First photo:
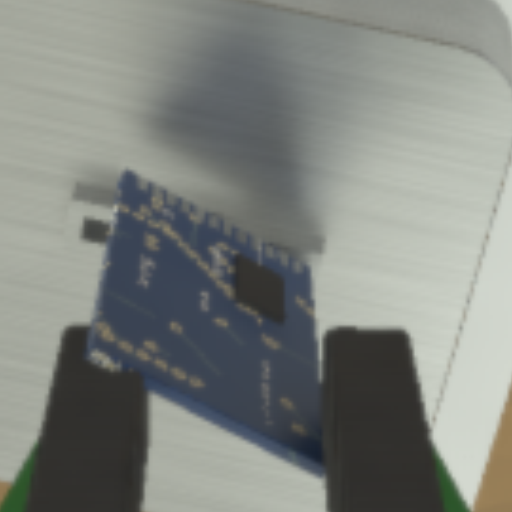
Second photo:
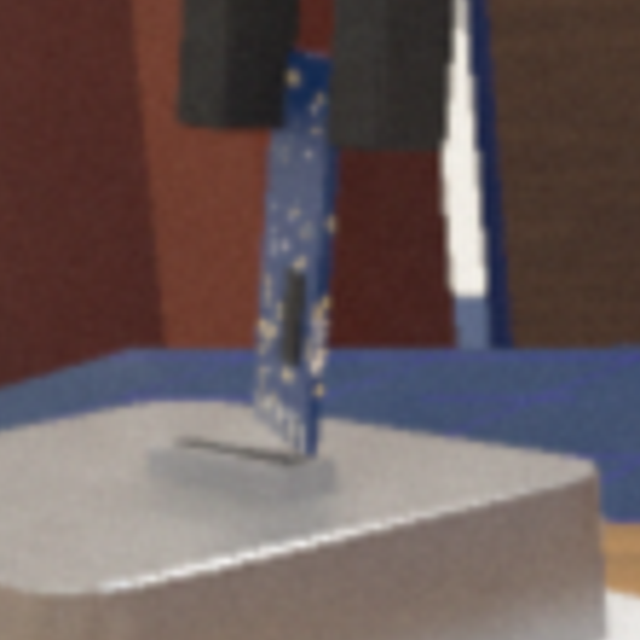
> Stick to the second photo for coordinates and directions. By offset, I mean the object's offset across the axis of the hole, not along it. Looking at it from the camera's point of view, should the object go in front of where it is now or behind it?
front
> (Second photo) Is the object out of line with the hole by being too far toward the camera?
No
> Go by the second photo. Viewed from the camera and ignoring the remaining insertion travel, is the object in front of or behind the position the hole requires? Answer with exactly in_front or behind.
behind
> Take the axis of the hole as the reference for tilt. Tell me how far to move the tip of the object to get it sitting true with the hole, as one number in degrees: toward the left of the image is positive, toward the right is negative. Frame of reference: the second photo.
-9°
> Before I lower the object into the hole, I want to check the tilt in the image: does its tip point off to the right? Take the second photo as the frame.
No
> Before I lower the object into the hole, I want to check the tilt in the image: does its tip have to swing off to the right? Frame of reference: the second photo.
Yes
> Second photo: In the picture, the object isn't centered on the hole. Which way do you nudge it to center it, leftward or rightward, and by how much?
Leftward, 6.1 mm
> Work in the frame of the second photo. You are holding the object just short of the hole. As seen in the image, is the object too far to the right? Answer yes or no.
Yes
